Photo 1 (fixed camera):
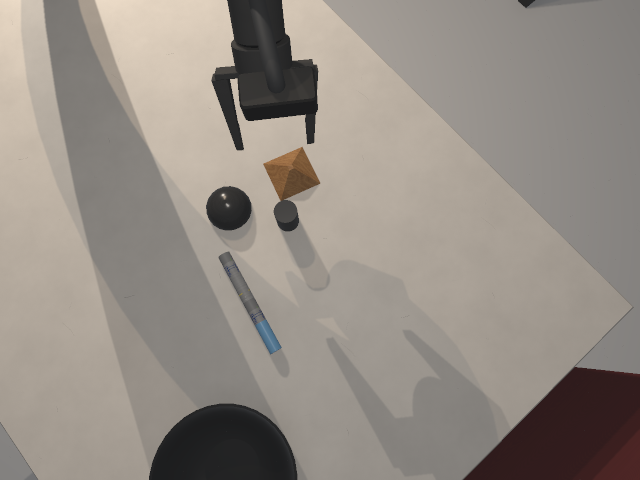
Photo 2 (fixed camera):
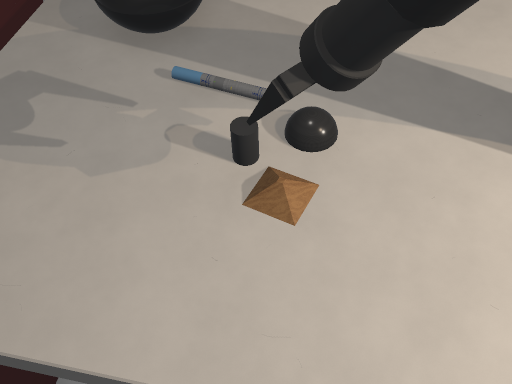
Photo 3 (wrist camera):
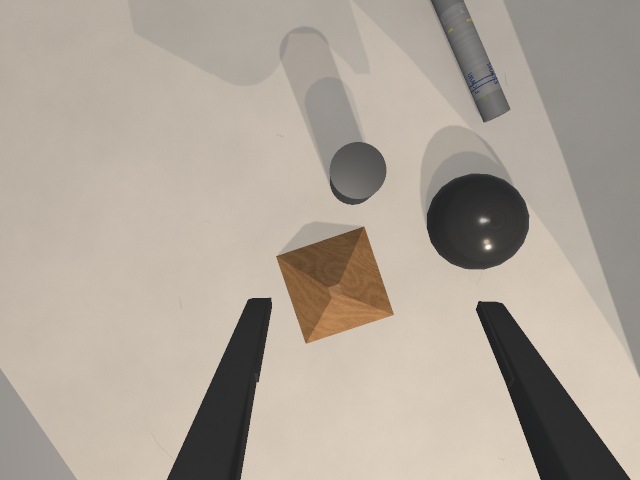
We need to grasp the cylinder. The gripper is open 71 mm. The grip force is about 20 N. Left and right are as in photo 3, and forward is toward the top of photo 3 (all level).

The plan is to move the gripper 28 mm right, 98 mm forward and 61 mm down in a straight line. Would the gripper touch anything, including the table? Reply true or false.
false
